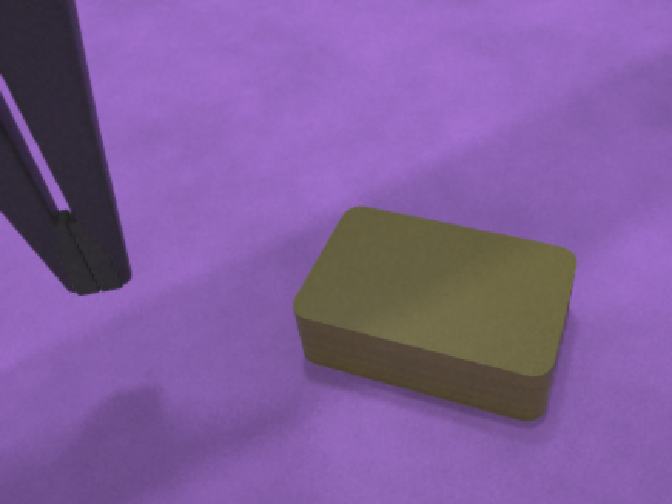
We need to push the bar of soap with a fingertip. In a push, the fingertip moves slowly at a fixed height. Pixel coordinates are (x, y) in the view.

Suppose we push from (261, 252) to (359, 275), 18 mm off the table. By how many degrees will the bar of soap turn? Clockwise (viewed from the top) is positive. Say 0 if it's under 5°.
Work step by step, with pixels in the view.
In the view, it goes mostly right.
The center of mass is at (437, 305). Projected to the push's height, it's at (437, 295).
The push's line passes through the center of mass.
Pushing right, through the center of mass, slides it with almost no turn.
Answer: 0
